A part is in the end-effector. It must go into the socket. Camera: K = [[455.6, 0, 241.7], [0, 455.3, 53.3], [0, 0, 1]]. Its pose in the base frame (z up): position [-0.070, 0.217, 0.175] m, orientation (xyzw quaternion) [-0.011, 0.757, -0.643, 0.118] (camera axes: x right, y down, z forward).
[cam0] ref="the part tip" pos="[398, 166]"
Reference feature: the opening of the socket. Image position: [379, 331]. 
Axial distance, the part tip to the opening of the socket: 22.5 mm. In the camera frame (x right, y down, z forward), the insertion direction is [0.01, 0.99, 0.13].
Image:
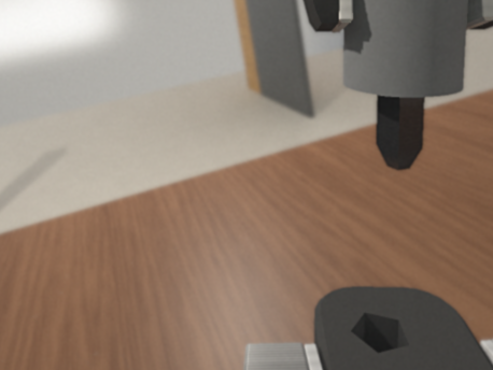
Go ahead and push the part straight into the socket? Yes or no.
No. Shift the part 2 mm to the left and 9 mm nearer to the camera. Then guide it straight in.
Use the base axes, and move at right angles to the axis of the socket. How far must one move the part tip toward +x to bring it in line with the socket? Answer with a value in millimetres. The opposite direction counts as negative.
3
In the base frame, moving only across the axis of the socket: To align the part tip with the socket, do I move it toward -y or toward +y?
+y
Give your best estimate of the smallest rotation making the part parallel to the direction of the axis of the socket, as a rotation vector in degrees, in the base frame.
[0, 0, 0]
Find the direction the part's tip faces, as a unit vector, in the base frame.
[0.14, 0.03, -0.99]
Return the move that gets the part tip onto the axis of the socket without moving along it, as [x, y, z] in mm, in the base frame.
[3.2, 8.4, 0.8]
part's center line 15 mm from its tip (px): [401, 73]
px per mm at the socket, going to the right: 7.2
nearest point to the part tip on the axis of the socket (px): [384, 187]
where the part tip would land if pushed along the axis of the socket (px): [394, 296]
